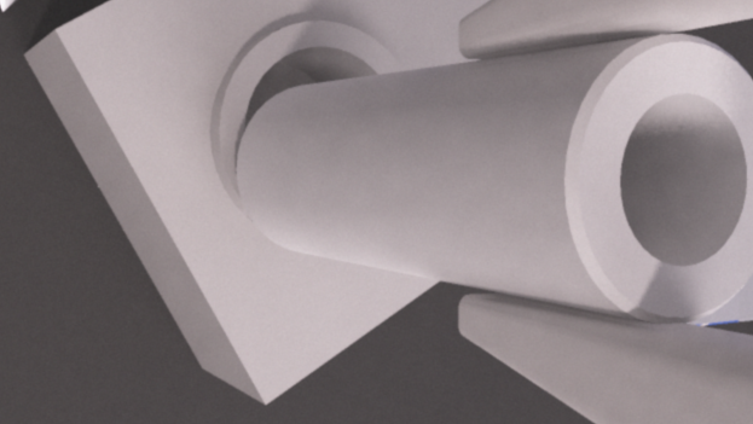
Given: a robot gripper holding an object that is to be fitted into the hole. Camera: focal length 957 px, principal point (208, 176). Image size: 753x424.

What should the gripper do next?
Swing the object's rear end 3.0° toward the viewer, pivoting on its leading end. Move the object 7 mm toward the top of the picture and 4 mm away from the viewer. Then slide it straight in.
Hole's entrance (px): (324, 132)
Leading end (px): (313, 169)
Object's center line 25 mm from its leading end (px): (392, 171)
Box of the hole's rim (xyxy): [245, 46, 398, 217]
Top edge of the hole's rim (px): (319, 46)
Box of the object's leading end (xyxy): [237, 85, 384, 252]
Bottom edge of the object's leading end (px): (317, 252)
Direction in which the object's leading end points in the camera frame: [-0.38, -0.02, 0.92]
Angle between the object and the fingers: 3.0°
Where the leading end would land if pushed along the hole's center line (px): (305, 169)
